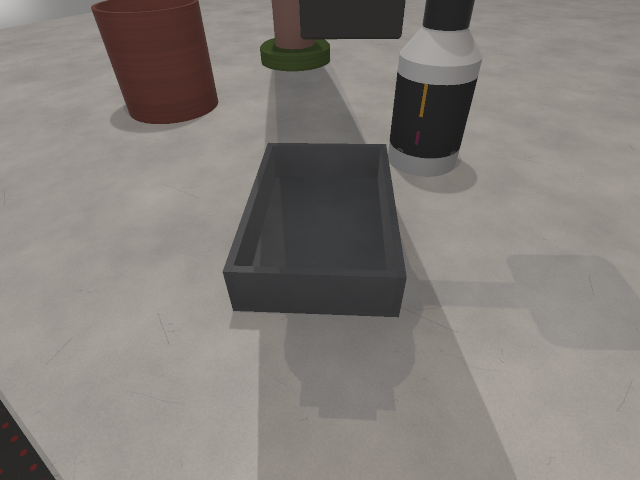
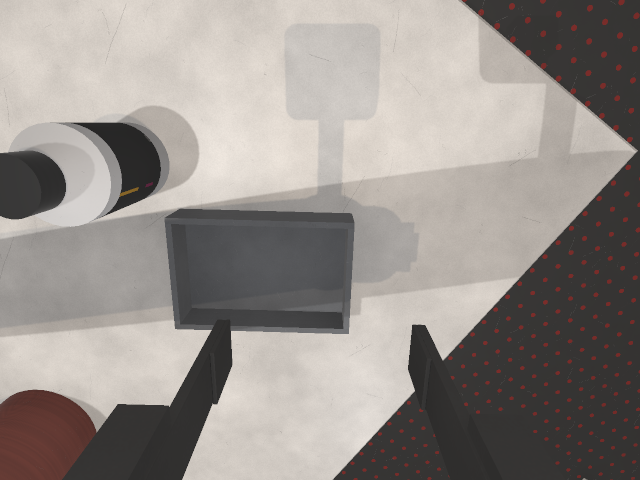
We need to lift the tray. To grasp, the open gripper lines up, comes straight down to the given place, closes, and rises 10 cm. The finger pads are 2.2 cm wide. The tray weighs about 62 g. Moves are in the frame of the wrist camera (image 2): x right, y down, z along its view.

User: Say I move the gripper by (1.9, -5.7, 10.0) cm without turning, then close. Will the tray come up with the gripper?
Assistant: No.

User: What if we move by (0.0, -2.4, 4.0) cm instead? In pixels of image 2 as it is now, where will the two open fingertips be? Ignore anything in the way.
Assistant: (249, 277) and (392, 280)

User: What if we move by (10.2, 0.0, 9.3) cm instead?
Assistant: (417, 305) and (531, 308)

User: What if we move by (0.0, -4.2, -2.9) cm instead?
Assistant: (212, 244) and (429, 249)

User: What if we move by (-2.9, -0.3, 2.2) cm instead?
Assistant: (181, 324) and (337, 328)
